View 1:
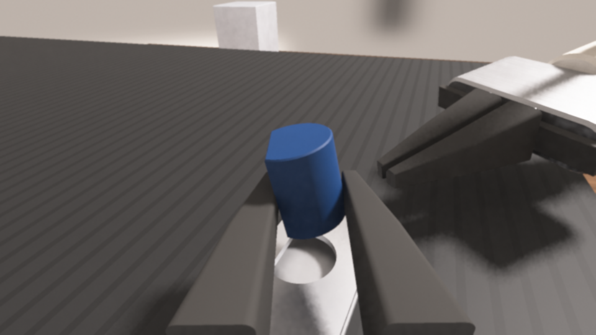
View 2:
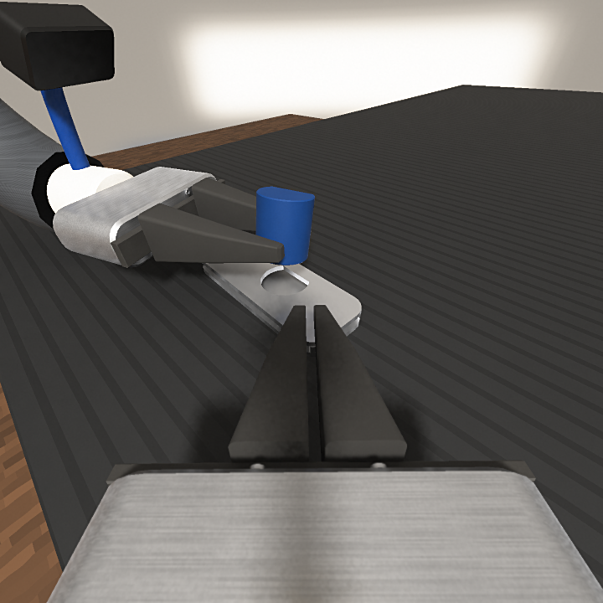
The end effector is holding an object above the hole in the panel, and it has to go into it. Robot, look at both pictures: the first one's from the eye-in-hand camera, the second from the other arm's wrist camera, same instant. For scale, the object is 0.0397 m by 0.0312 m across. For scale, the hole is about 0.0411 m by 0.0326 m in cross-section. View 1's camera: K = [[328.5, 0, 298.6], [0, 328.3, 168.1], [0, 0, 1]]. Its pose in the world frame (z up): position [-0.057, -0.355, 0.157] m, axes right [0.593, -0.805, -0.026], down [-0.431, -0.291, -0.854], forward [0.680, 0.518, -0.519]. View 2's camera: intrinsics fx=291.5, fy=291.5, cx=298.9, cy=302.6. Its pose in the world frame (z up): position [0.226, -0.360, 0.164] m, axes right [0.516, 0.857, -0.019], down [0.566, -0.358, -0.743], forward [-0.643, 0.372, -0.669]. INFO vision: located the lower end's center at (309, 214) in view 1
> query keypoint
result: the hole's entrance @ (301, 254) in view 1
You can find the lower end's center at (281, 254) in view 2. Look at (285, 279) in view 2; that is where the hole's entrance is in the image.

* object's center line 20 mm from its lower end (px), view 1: (301, 183)
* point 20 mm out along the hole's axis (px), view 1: (300, 228)
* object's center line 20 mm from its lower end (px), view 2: (283, 228)
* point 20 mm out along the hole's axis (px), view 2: (283, 259)
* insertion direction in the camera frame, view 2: [0.02, 0.74, 0.67]
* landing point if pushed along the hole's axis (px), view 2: (283, 283)
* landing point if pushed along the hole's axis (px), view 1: (309, 252)
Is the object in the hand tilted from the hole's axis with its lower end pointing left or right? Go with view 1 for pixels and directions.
right
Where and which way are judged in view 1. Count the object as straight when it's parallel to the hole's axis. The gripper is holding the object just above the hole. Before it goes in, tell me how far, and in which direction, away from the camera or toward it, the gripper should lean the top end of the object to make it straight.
3 degrees, toward the camera
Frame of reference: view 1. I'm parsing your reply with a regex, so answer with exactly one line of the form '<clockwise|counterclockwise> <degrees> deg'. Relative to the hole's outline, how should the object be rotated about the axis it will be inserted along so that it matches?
clockwise 24 deg
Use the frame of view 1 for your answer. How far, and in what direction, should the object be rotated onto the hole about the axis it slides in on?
24 degrees clockwise
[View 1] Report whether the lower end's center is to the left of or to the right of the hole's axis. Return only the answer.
right
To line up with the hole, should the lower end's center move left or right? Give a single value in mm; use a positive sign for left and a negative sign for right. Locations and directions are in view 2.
-1.2
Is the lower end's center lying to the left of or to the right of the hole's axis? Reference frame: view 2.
left
